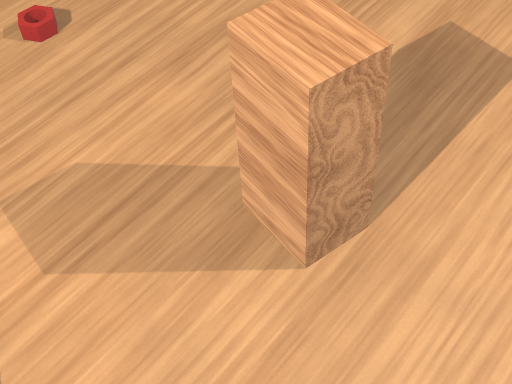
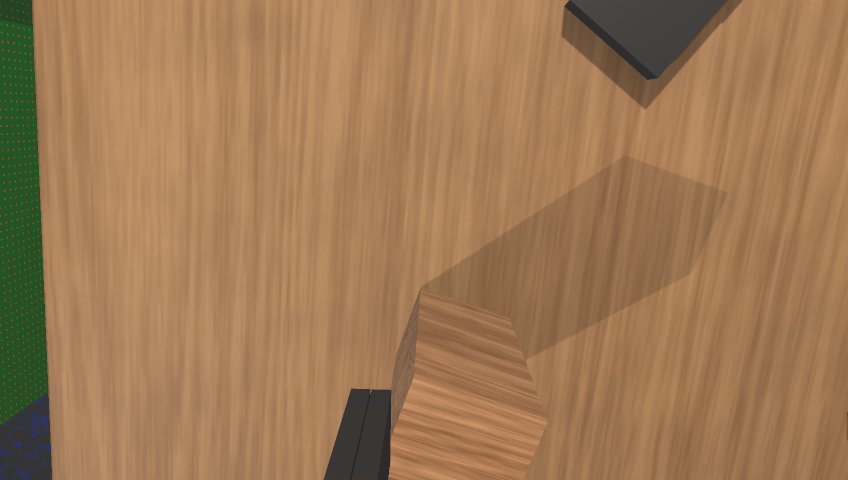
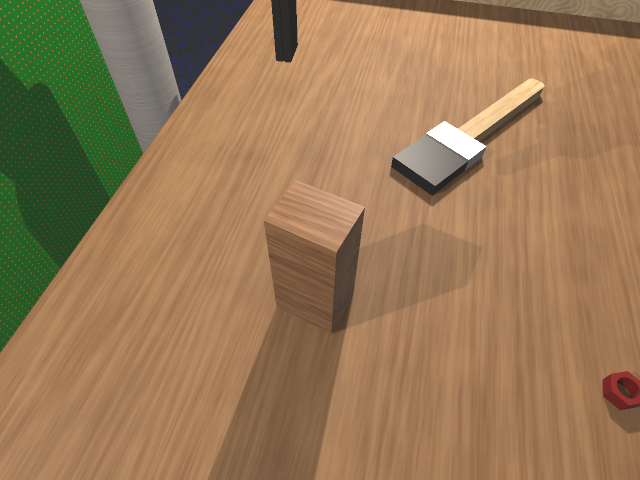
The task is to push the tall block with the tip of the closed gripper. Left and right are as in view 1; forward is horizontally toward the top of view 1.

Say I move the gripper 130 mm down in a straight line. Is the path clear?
Yes.
